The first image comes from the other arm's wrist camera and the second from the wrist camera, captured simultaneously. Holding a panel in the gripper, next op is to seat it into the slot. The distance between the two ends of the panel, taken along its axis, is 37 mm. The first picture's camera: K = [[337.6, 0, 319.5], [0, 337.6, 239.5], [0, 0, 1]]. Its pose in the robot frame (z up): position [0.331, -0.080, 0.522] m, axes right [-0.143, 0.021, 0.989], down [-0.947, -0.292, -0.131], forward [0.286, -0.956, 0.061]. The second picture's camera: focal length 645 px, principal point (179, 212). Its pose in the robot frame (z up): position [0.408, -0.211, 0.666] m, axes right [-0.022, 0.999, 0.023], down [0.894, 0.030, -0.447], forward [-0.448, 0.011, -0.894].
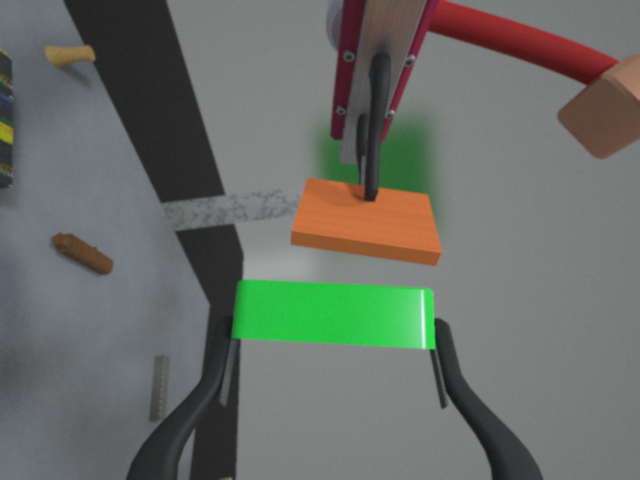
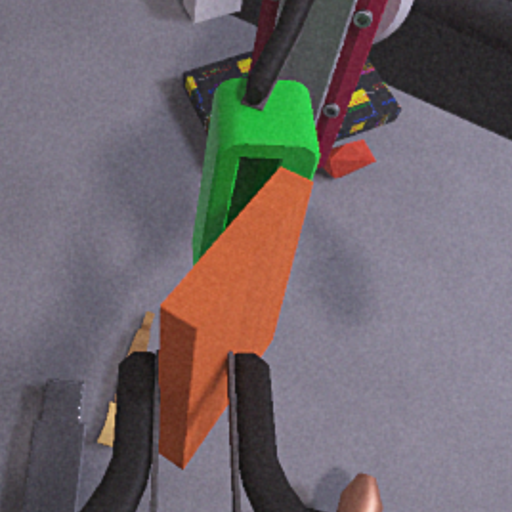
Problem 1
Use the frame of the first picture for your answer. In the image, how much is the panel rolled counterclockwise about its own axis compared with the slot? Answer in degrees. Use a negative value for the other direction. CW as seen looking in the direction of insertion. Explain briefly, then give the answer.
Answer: Across its leading end, its midline runs from (291, 237) to (439, 259)
Matched to the slot, that would run from (291, 241) to (440, 256)
So it's rolled about 4° counterclockwise
=> 4
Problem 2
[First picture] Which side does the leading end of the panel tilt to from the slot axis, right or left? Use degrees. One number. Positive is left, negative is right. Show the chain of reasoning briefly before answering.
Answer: Leading end at (364, 248)
20 mm back along its center line: (365, 215)
If it were straight, that would be at (365, 194)
The difference has a component of 1.5 px right
At about 2.72 px/mm, that's 1.5 / 2.72 = 0.6 mm
Its back end leans asin(0.6 / 20) = 2° that way, so its leading end points left
=> 2
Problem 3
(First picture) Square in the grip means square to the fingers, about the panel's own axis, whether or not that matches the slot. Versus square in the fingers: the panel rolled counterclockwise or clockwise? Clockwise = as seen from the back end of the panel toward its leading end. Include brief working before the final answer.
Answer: Across its leading end, its midline runs from (291, 237) to (439, 259)
Square in the fingers, that would run from (291, 236) to (438, 261)
So it's rolled about 2° clockwise
=> Clockwise
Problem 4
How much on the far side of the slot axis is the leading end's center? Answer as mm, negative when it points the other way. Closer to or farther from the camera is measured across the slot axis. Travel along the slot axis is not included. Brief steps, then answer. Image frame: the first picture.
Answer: The first picture: leading end at (364, 248), slot at (335, 288)
The second picture: leading end at (276, 264), slot at (240, 236)
Let g be the gap along the axis, d the offset away from the first picture's camera, and s the offset to the right in the first picture
s ≈ 9.6 mm
In the first picture it looks 13.8 mm out along the axis: 0.99 g - 0.14 d + 0.01 s = 13.8
In the second picture it looks 6.9 mm across the axis (right is positive): -0.97 d + 0.24 s = 6.9
Solving: g = 13.2 mm, d = -4.7 mm
=> -4.7
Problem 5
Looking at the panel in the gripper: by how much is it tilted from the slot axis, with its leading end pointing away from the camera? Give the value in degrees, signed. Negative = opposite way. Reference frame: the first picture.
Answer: -35
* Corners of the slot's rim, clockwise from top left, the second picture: (240, 158), (279, 160), (241, 295), (211, 294)
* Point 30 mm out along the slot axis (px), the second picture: (249, 359)
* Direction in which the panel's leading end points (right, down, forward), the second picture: [0.57, -0.59, 0.58]
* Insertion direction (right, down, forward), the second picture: [0.00, -0.79, 0.61]
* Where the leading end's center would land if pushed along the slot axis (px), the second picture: (271, 212)
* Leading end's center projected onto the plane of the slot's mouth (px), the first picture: (363, 287)
